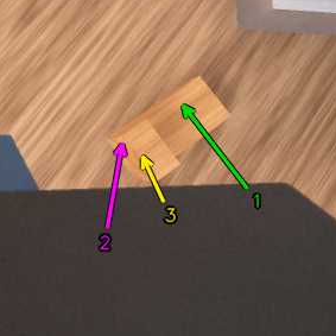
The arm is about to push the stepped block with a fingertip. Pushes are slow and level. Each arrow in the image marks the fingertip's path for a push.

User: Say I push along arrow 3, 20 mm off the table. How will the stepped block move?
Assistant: It slides, and turns clockwise by about 20° (seen from above).

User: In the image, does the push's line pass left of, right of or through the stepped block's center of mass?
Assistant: Left of it

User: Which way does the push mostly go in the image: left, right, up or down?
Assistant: up

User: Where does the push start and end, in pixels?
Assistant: From [163, 200] to [143, 157]
